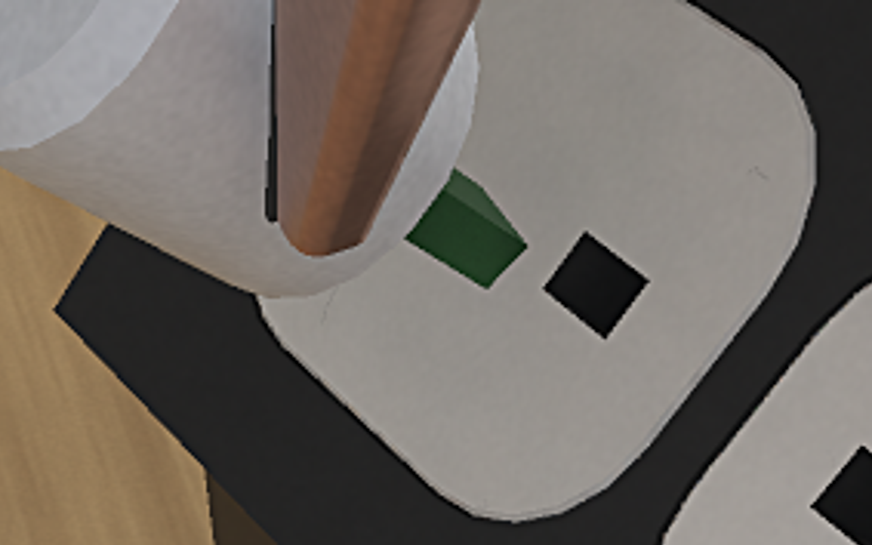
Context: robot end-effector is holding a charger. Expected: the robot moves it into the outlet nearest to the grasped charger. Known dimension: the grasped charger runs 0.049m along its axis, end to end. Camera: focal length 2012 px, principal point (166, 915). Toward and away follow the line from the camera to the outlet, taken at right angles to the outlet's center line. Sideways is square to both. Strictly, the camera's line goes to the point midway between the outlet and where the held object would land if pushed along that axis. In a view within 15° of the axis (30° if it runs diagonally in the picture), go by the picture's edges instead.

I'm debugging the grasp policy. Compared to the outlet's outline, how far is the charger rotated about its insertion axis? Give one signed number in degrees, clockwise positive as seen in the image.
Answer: 10.7°
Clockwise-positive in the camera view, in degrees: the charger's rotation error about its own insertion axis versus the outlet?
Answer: 10.7°
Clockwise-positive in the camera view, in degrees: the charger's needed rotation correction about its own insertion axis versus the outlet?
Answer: -10.7°
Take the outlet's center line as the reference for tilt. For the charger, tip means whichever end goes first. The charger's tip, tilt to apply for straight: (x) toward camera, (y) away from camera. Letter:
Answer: x
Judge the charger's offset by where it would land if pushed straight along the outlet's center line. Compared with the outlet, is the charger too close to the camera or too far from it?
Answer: Too far
